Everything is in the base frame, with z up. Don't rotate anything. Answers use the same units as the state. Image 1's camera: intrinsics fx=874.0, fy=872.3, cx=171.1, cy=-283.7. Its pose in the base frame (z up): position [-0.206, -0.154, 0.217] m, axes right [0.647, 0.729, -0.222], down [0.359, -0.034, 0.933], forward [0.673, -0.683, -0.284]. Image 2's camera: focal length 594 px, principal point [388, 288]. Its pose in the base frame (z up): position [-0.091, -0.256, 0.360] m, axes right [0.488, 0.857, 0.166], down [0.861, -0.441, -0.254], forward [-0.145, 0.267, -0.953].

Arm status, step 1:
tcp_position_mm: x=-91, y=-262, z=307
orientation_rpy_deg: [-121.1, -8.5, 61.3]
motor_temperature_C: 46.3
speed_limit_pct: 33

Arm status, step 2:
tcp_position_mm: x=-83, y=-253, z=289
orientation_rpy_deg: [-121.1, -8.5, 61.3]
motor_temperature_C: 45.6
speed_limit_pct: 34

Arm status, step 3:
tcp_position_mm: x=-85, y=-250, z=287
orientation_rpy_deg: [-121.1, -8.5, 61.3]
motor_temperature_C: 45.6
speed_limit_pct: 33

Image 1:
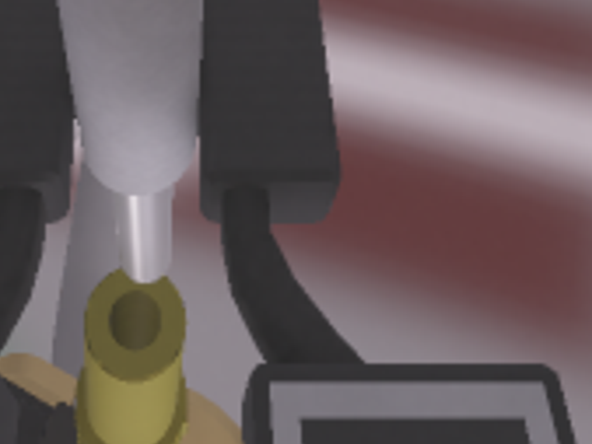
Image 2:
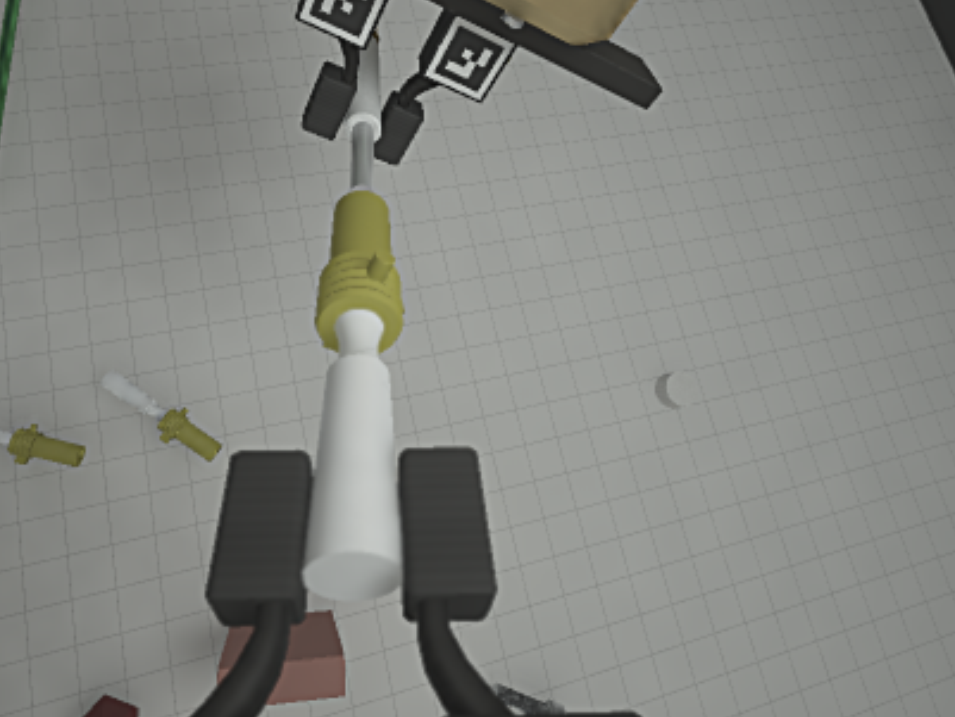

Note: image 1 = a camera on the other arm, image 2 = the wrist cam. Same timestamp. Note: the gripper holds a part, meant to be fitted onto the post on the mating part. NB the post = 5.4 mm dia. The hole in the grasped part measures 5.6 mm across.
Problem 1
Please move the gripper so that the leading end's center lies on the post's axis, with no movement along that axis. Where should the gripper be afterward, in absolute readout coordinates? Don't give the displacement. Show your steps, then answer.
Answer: Now at x=-85, y=-250, z=287
Move by x=2, y=-1, z=-3
x: -85 + 2 = -83
y: -250 - 1 = -251
z: 287 - 3 = 284
Final answer: x=-83, y=-251, z=284
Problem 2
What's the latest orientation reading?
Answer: [-121.1, -8.5, 61.3]
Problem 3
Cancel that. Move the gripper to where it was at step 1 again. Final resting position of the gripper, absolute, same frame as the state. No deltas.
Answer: x=-91, y=-262, z=307
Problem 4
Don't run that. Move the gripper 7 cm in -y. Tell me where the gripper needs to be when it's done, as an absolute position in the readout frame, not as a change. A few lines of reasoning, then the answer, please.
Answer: Now at x=-85, y=-250, z=287
Move by x=0, y=-70, z=0
x: -85 + 0 = -85
y: -250 - 70 = -320
z: 287 + 0 = 287
Final answer: x=-85, y=-320, z=287
